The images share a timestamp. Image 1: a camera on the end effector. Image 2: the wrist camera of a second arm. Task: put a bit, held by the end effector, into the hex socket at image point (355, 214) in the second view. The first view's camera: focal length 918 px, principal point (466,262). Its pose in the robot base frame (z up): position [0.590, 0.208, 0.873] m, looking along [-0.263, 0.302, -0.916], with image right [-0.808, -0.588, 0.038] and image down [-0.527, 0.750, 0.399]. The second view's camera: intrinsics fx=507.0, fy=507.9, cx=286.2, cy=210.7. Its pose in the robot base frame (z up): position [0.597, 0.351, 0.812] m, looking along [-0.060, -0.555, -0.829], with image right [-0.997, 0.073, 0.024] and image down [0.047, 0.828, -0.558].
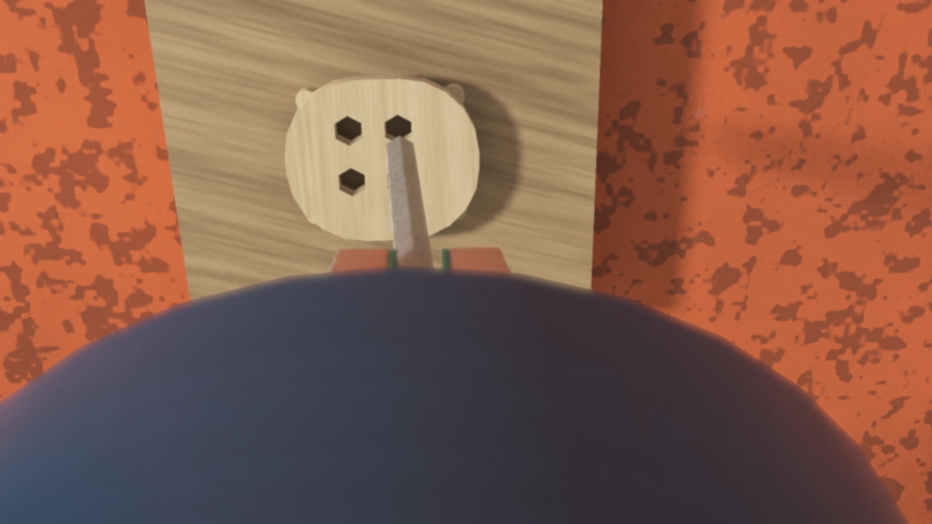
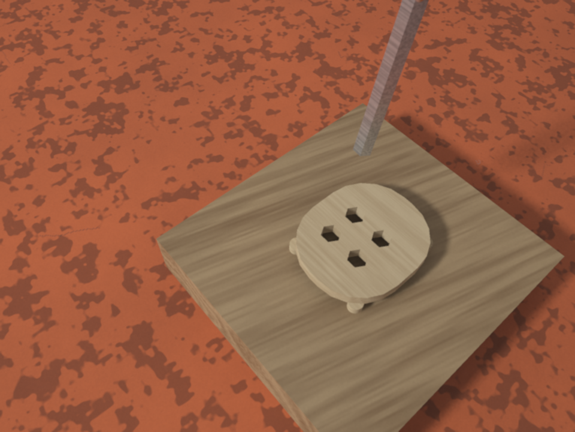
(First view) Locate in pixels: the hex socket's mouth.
(398,129)
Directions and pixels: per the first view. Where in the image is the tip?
(399,150)
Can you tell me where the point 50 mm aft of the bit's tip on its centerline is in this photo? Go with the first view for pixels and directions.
(413,263)
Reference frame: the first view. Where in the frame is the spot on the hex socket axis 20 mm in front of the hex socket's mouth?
(395,155)
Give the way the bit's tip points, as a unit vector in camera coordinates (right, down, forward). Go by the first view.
[-0.10, -0.45, 0.89]
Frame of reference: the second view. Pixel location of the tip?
(362,149)
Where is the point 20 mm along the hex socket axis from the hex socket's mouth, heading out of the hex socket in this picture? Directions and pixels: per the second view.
(363,178)
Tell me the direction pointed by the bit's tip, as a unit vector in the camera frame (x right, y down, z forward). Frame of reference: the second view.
[-0.11, 0.56, 0.82]
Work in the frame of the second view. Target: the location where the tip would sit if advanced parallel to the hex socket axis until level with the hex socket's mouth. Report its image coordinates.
(349,205)
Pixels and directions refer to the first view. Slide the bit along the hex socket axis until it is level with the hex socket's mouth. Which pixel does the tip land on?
(403,113)
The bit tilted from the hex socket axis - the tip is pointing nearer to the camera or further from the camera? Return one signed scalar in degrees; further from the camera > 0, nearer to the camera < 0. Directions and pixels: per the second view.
-1
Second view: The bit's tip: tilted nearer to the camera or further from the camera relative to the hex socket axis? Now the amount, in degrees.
nearer, 1 degree
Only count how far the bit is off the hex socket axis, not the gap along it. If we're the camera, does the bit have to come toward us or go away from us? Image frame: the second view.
toward us
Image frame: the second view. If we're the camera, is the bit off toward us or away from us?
away from us
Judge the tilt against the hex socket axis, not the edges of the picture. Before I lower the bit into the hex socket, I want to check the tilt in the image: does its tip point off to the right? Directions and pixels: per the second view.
No
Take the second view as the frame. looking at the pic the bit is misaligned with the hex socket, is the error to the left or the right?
to the left
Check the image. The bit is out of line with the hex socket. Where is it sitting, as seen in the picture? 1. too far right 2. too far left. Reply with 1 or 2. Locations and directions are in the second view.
2
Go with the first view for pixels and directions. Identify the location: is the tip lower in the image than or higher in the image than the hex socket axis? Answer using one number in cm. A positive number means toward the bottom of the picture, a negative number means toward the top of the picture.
-0.4
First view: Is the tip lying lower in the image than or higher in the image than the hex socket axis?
higher
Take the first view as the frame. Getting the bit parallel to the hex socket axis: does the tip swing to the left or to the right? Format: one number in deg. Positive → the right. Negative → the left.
4
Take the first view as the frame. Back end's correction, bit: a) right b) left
b
